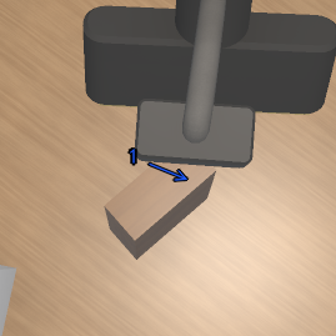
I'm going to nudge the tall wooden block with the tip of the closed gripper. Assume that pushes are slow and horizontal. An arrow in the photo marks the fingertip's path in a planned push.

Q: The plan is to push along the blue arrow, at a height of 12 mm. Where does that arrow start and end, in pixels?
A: From [149, 163] to [185, 179]

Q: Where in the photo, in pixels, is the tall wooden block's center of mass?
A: [159, 201]

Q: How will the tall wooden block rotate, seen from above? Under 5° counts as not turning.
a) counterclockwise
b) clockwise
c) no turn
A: b
